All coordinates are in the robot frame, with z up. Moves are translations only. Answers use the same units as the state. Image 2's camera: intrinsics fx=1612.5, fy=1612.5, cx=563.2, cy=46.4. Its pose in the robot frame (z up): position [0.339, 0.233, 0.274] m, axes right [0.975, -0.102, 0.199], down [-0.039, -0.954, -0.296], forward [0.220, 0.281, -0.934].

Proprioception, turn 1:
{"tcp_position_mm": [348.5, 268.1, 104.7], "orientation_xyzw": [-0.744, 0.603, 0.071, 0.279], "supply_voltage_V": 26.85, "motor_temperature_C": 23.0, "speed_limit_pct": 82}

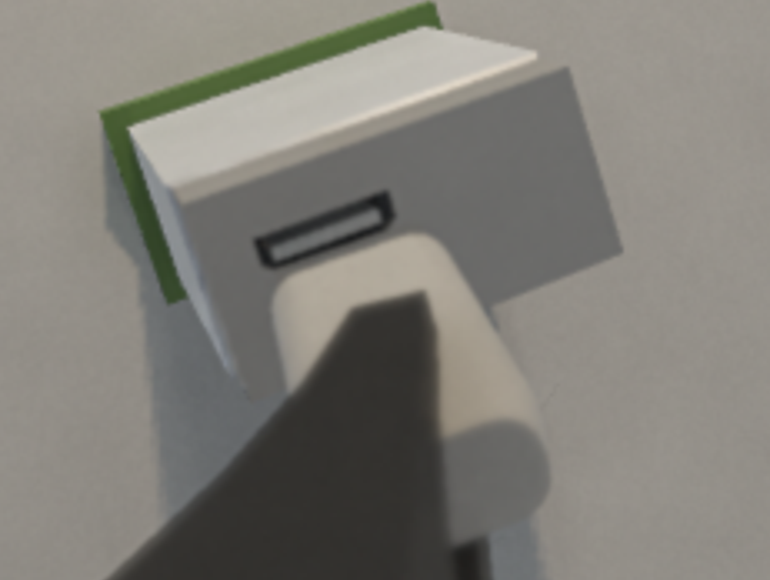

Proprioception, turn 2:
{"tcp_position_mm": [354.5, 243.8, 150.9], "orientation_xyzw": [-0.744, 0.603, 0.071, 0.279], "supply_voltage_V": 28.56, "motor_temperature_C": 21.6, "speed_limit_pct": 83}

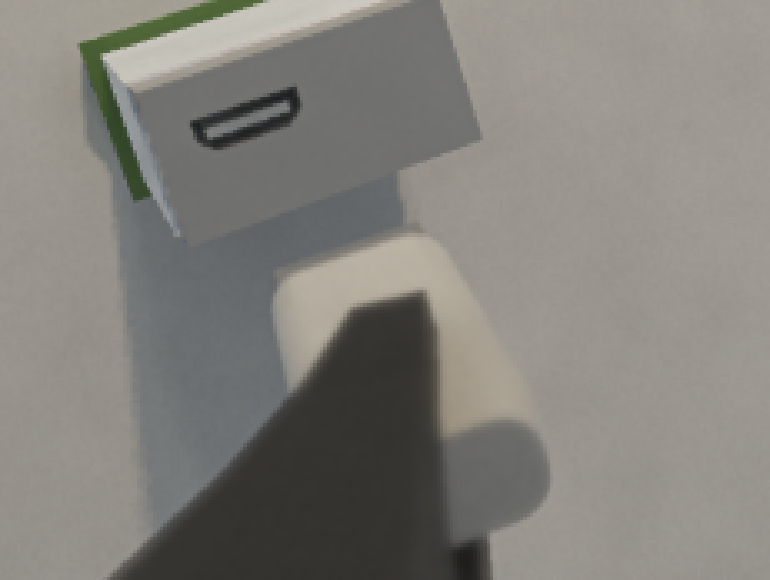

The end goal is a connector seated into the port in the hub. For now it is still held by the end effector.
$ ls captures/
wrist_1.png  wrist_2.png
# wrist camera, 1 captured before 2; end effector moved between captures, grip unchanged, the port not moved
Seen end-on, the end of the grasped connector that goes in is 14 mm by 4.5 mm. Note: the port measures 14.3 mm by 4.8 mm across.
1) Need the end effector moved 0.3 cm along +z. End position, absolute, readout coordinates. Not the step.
[354.5, 243.8, 153.9]
